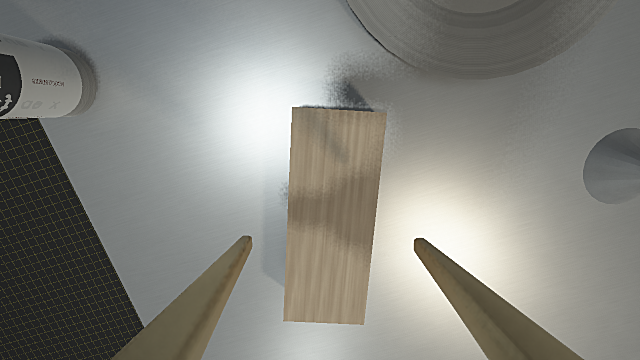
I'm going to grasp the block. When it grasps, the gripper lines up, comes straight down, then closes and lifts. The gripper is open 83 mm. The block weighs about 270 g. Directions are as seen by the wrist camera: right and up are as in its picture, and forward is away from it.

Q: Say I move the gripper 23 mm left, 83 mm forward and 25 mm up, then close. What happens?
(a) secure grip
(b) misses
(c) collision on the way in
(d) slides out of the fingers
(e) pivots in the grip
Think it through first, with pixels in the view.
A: Open fingertips: [246, 188] and [352, 189]
Their height above the table: 20 mm
Way in: a finger hits the block at [356, 193].
Answer: c

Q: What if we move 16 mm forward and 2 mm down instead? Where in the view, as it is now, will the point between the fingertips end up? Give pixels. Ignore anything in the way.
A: [332, 241]

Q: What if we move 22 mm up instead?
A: [333, 199]
